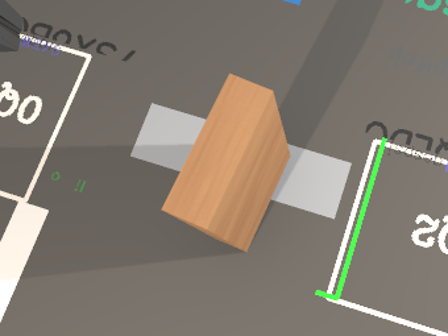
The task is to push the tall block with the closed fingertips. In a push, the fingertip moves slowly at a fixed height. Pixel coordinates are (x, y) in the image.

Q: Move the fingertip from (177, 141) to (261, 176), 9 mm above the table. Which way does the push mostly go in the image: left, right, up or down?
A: right

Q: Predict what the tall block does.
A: It slides, and turns clockwise by about 15° (seen from above).
